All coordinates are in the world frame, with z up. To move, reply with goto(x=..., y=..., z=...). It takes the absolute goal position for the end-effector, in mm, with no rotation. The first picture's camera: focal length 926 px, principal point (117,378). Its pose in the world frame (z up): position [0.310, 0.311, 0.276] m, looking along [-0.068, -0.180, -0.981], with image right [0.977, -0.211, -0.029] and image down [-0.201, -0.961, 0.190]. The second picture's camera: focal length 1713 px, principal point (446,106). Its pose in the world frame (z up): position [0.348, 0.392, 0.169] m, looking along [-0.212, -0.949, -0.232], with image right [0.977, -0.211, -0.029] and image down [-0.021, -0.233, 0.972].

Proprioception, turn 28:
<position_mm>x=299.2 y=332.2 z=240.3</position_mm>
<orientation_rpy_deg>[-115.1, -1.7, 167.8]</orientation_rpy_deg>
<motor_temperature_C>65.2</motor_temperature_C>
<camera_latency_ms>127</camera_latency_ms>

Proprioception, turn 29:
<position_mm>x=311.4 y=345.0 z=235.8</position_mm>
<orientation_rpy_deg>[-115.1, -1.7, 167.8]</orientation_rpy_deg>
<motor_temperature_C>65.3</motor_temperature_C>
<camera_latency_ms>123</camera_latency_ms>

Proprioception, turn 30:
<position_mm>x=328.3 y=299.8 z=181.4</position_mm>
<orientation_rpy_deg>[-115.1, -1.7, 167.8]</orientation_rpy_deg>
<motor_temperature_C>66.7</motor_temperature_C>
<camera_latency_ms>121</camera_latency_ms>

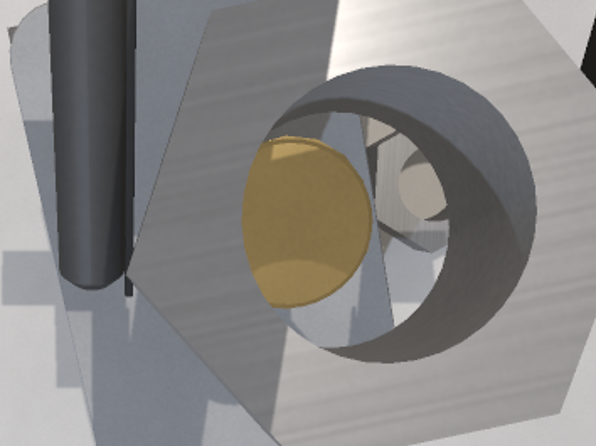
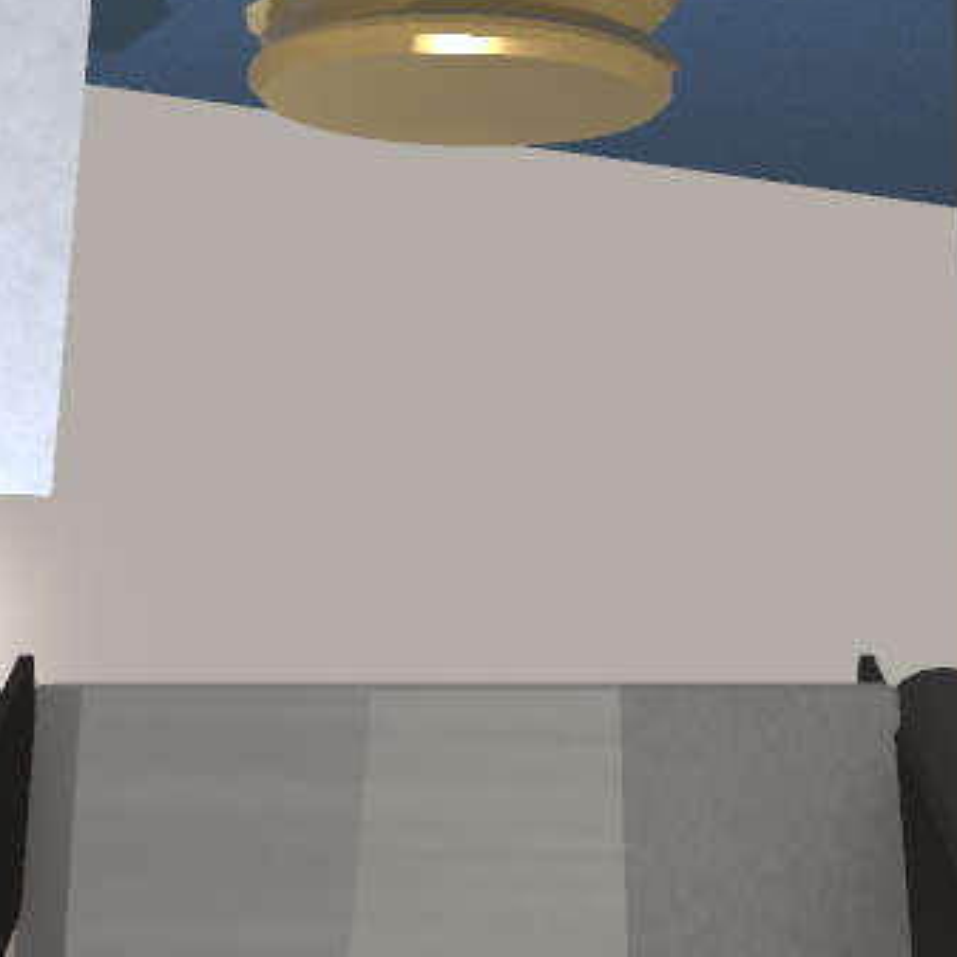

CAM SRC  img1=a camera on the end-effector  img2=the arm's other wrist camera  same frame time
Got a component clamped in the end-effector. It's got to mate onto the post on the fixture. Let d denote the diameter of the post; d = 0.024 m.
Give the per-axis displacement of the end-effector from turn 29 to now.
x=16.9 y=-45.2 z=-54.4

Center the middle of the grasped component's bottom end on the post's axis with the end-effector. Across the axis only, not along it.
goto(x=328.3, y=299.7, z=181.4)

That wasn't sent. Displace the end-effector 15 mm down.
goto(x=328.3, y=299.8, z=166.4)
